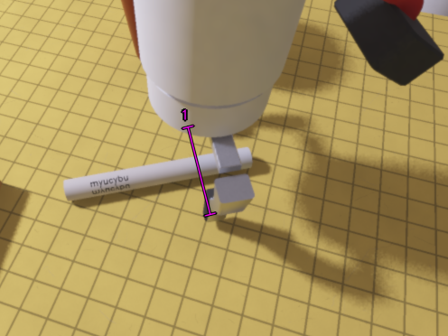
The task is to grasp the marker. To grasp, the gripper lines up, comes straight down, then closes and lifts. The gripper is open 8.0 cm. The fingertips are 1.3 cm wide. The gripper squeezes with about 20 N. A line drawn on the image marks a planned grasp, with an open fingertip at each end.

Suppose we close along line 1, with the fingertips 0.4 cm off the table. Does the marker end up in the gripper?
Yes.
